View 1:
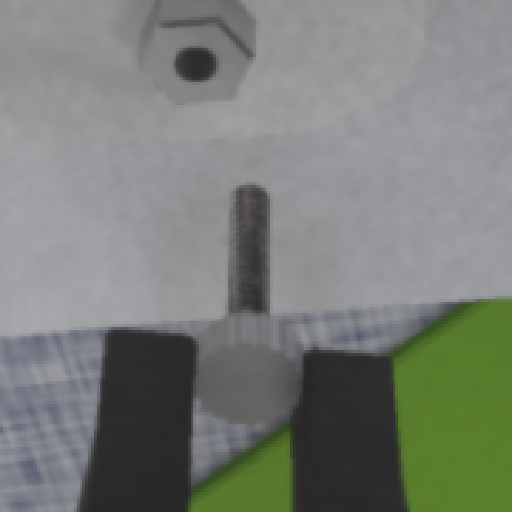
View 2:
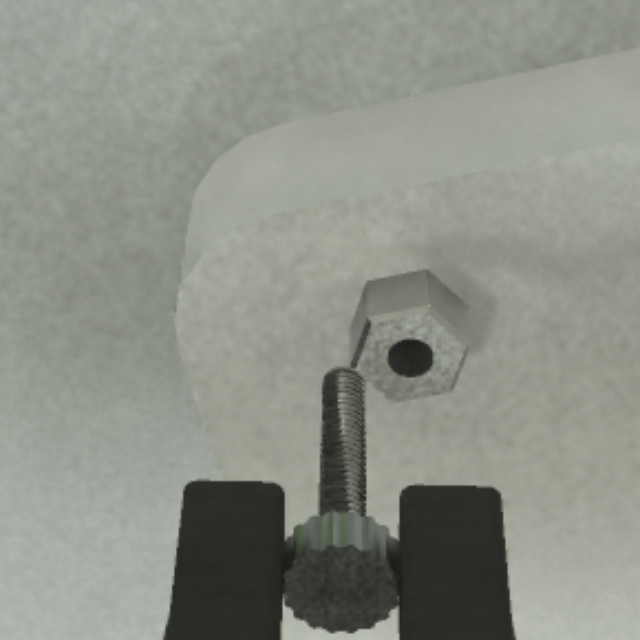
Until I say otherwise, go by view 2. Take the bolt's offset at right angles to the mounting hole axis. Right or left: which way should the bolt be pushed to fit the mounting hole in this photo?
It should be pushed to the right.
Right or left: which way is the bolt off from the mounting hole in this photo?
It's off to the left.
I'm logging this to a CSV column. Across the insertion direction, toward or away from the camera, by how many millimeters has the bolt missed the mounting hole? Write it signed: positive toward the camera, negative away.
4.8
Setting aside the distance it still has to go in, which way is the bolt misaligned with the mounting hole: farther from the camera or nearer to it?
Nearer
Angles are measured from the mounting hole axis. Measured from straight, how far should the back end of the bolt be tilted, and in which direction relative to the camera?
3°, toward the camera
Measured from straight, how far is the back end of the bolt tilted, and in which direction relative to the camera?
3°, away from the camera
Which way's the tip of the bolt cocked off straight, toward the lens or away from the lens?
Toward
